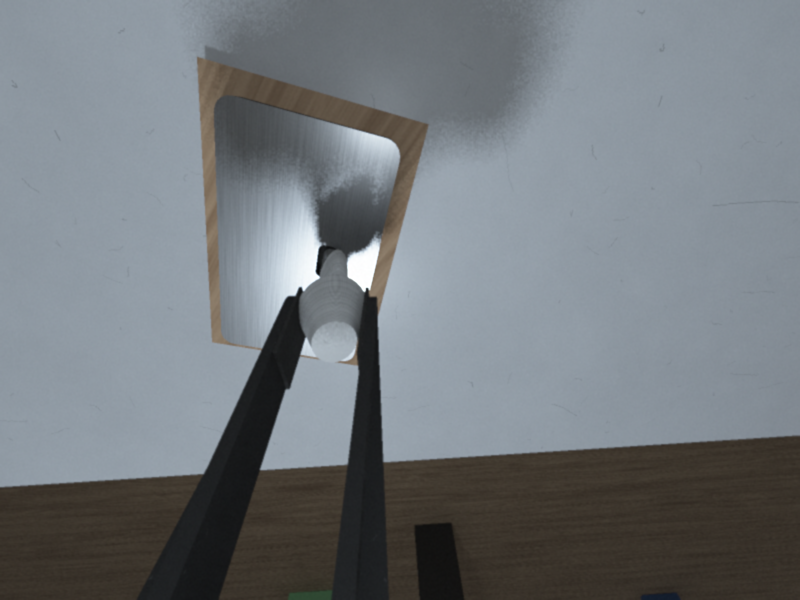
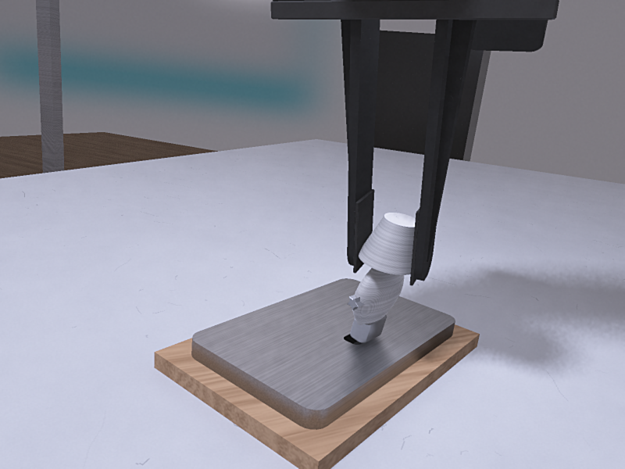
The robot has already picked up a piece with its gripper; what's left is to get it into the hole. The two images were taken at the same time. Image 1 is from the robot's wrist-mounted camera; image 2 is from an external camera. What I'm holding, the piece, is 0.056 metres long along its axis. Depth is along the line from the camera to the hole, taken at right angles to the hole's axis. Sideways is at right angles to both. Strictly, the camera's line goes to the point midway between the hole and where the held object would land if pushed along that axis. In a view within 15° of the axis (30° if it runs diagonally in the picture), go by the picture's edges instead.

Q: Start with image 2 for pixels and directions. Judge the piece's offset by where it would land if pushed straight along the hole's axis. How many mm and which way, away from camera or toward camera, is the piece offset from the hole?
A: 1.2 mm toward the camera.
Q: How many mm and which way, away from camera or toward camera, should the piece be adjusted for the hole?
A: 1.2 mm away from the camera.
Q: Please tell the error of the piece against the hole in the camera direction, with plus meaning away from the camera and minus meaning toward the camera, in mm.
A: -1.2 mm
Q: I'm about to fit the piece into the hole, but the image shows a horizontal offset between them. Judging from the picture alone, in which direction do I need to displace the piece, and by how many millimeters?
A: Left, 2.4 mm.
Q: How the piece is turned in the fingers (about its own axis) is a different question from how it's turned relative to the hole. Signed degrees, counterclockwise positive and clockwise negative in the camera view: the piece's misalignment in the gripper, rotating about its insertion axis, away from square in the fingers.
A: -16°
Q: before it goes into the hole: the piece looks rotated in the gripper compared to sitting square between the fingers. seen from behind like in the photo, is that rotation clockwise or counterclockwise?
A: clockwise
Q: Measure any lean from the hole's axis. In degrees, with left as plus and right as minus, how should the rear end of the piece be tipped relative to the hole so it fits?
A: +8°
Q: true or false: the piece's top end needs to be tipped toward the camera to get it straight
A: false
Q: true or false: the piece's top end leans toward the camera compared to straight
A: true
